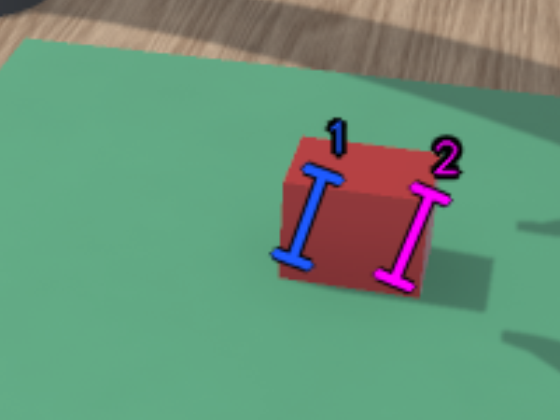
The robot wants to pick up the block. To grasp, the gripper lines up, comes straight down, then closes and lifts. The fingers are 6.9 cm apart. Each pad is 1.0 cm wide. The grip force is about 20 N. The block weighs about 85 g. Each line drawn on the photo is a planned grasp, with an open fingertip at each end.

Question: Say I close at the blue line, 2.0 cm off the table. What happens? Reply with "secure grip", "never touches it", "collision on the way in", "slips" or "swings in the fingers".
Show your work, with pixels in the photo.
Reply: Open fingertips: (292, 259) and (323, 174)
Way in: clear.
The fingers overlap it by 2.3 cm from their tips.
Width at the pads: 3.9 cm
Once gripped, the pads press on it head-on.
Weight: about 85 g
Center of mass: (359, 215), 2.0 cm horizontally from the middle of where it's gripped
The pads can hold that.
Answer: secure grip
